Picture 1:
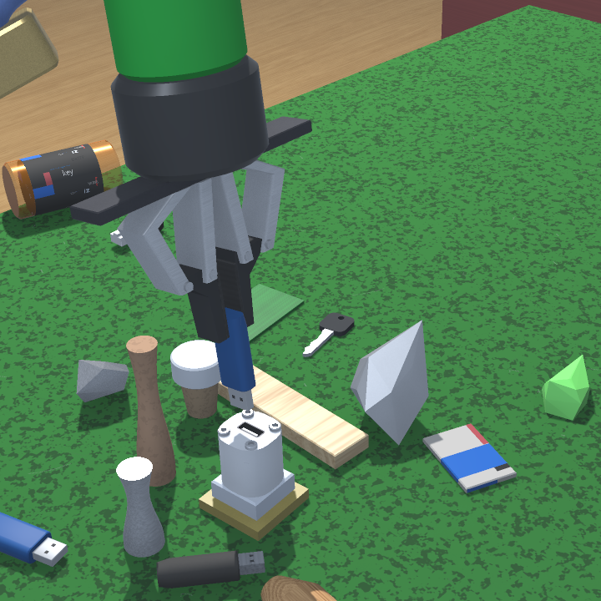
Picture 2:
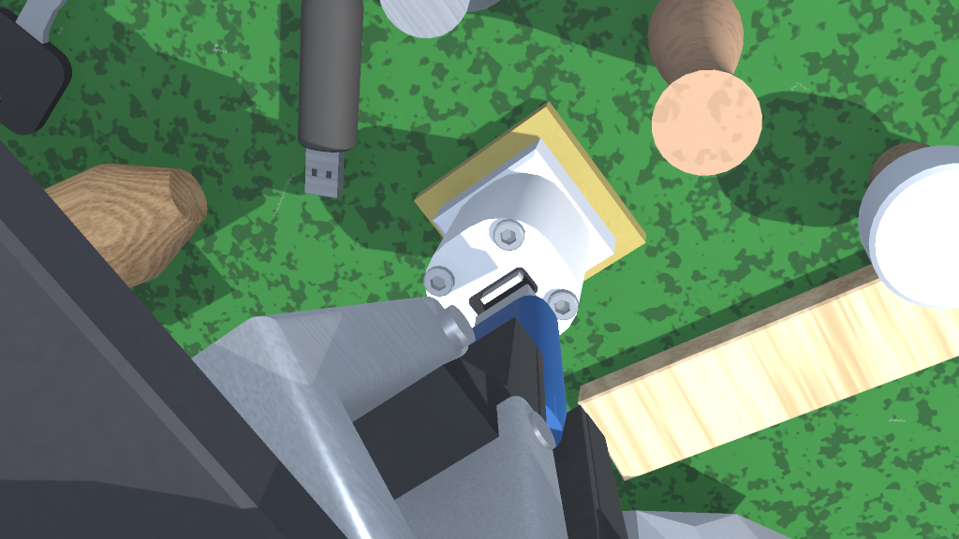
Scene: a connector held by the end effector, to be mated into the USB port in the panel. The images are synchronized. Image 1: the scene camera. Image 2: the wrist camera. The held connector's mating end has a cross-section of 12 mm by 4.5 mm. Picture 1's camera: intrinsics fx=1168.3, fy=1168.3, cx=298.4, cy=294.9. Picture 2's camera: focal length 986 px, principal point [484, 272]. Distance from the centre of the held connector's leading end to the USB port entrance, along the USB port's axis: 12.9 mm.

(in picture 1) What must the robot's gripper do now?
Swing the connector's tail end 5 degrees right and 8 degrees towards the camera, pivoting on its tip. Twist it 2 degrees counterclockwise, as seen from its tail end. Shift the connector 3.5 mm right and 2.4 mm towards the camera. Then push it straight in.
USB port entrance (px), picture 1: [251, 429]
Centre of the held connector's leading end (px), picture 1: [242, 406]
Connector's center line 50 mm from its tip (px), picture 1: [227, 314]
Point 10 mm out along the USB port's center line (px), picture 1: [250, 413]
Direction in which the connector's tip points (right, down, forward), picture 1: [0.12, 0.90, 0.41]
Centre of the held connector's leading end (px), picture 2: [508, 309]
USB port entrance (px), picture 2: [503, 295]
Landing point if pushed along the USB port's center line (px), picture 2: [517, 282]
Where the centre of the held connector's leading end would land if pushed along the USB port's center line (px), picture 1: [243, 427]
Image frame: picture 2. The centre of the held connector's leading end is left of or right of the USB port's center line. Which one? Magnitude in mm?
Right, 1.8 mm
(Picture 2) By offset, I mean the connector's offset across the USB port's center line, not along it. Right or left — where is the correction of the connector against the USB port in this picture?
Left
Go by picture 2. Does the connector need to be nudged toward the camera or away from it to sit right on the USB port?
Away from it
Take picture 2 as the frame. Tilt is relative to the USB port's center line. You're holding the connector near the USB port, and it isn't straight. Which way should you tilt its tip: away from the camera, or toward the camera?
toward
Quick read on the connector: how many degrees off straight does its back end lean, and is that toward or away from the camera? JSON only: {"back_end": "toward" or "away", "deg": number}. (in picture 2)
{"back_end": "toward", "deg": 6}
